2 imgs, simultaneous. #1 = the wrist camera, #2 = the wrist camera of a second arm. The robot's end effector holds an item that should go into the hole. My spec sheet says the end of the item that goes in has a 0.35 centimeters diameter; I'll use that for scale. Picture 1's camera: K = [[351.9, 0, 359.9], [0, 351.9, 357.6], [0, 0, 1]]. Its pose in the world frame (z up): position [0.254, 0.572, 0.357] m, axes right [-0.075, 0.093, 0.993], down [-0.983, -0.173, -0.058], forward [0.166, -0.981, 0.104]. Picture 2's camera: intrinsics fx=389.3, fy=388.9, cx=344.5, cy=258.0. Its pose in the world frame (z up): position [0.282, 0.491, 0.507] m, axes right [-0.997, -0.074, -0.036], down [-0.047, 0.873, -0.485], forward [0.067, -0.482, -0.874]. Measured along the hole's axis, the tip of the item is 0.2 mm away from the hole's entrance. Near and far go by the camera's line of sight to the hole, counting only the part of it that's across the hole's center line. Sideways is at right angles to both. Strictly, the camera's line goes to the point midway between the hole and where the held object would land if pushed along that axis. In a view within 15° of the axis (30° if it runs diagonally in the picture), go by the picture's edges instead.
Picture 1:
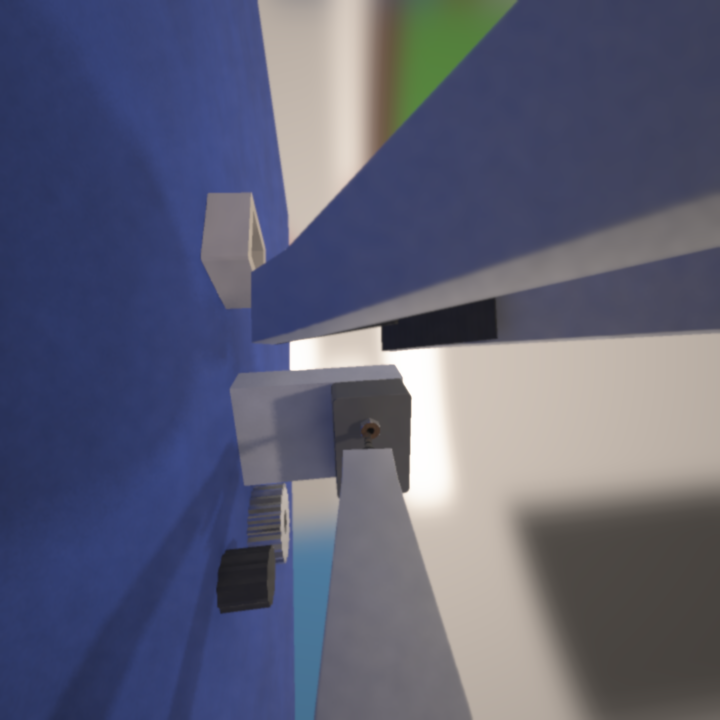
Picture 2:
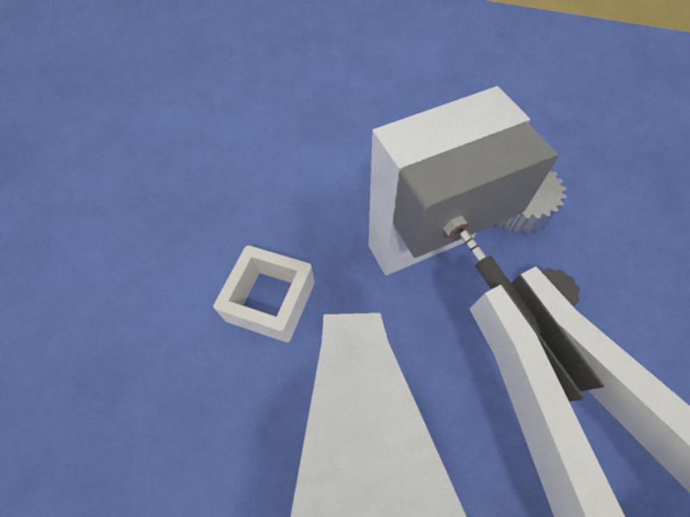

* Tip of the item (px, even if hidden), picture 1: [367, 435]
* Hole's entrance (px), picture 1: [370, 430]
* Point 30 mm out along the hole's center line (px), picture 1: [381, 470]
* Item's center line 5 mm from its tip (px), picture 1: [368, 441]
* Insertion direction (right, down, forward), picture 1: [-0.12, -0.31, 0.94]
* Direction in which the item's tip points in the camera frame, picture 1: [-0.01, -0.36, 0.93]
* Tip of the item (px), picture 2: [462, 231]
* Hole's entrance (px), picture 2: [459, 231]
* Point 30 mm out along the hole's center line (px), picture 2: [504, 294]
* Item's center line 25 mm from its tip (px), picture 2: [500, 284]
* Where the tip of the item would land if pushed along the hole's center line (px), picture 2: [462, 231]
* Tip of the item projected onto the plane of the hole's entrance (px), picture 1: [367, 434]
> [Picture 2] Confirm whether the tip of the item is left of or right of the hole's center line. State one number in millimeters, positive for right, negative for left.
1.0
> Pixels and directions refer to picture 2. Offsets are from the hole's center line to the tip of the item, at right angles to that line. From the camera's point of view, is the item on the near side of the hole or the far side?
The far side.
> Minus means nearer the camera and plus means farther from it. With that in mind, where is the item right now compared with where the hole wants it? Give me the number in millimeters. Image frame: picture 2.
+2.2 mm
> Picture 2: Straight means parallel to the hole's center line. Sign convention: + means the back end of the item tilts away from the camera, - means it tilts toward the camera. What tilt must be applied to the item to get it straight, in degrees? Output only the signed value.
-6.7
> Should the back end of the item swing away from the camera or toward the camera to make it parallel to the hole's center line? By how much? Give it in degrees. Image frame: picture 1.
Toward, 1.5 degrees
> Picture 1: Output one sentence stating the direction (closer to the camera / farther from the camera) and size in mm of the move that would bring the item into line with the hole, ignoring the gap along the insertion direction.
Move it 1.6 mm closer to the camera.
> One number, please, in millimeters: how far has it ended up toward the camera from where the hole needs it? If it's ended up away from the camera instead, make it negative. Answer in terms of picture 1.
-1.6 mm
